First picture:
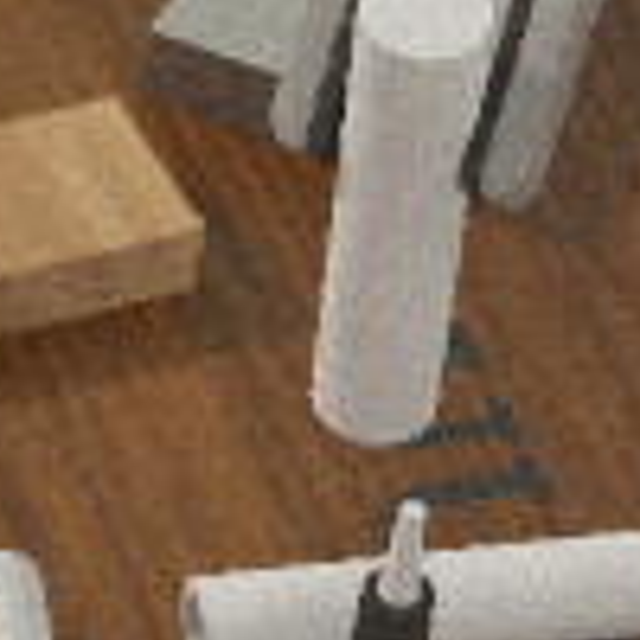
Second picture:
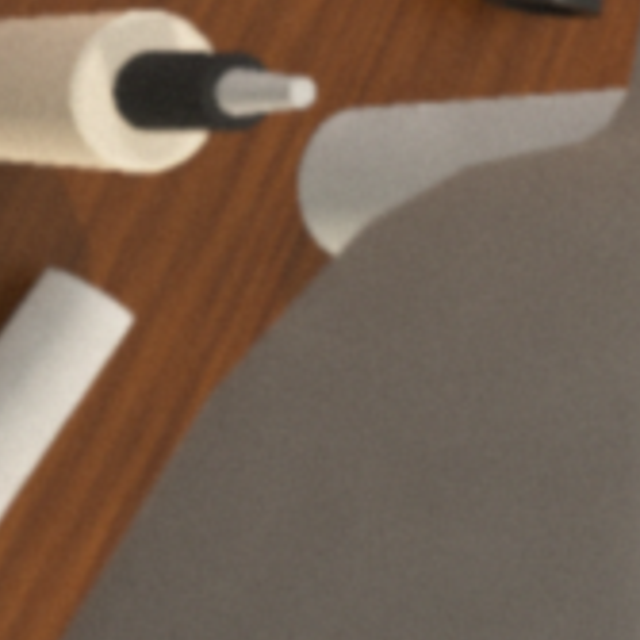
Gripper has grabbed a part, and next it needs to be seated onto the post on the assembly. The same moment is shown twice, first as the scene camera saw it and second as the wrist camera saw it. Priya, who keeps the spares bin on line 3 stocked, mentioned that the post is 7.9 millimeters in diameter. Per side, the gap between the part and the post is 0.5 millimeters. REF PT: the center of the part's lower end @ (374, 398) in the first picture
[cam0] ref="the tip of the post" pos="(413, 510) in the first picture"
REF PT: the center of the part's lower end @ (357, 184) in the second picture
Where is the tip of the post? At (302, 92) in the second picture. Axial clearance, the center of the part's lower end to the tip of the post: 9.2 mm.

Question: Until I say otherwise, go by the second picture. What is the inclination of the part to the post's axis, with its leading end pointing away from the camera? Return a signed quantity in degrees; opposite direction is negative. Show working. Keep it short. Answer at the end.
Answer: Leading end at (357, 184)
10 mm back along its center line: (442, 181)
If it were straight, that would be at (430, 190)
The difference has a component of 12.0 px further from the camera
At about 11.01 px/mm, that's 12.0 / 11.01 = 1.1 mm
Its back end leans asin(1.1 / 10) = 6° that way, so its leading end points nearer to the camera
Final answer: -6
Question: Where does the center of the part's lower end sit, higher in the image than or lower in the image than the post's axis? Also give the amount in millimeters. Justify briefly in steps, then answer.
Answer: Leading end at (357, 184), post at (302, 92)
Gap along the axis ≈ 9.2 mm
Pushed straight on, it lands at (297, 179)
Its miss has a component of 86.9 px toward the bottom of the picture
Scale that way ≈ 12.13 px/mm
Offset = 86.9 / 12.13 = 7.2 mm
Final answer: Lower, 7.2 mm
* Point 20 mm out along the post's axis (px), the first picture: (441, 358)
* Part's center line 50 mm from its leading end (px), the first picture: (422, 40)
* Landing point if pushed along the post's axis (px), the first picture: (362, 467)
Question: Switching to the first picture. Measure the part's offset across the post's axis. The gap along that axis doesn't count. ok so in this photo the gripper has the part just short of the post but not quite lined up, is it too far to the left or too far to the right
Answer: too far to the left
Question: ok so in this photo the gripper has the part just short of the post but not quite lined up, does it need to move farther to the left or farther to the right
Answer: farther to the right
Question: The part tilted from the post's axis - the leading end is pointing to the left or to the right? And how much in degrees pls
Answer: Right, 1 degree
